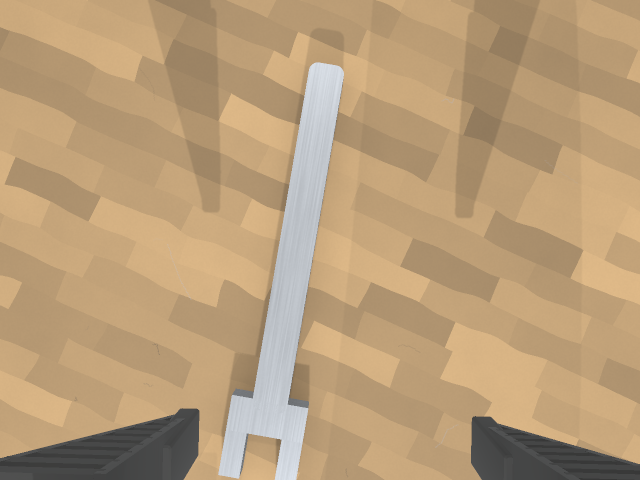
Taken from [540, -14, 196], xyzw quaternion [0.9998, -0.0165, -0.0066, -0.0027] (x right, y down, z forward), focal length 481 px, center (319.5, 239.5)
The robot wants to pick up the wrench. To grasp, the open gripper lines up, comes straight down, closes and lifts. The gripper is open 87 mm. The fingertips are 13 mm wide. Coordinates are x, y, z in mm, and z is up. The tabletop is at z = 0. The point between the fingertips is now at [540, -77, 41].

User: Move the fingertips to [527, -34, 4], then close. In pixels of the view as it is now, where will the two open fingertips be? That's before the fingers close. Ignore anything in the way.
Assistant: [188, 290] and [405, 295]

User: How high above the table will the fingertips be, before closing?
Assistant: 4 mm

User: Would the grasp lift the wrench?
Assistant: Yes.

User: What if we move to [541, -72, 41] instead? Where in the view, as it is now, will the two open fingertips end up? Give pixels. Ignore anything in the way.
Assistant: [200, 418] and [471, 426]
